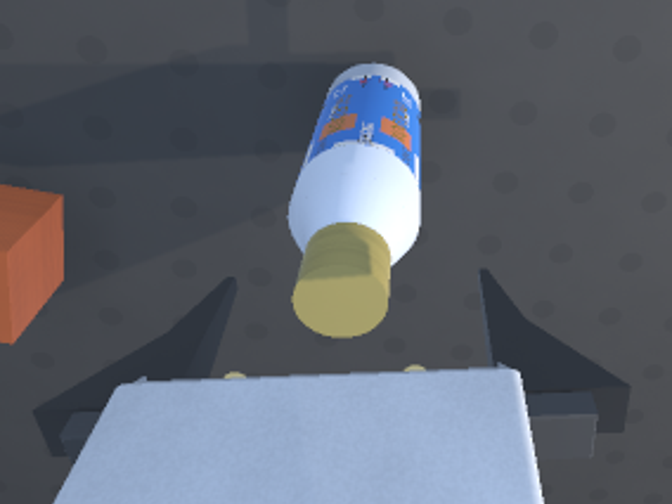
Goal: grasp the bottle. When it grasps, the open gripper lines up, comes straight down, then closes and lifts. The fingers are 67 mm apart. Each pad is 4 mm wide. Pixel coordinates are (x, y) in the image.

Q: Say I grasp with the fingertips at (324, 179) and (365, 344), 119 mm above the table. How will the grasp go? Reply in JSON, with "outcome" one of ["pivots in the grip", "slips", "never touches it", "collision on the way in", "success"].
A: {"outcome": "success"}
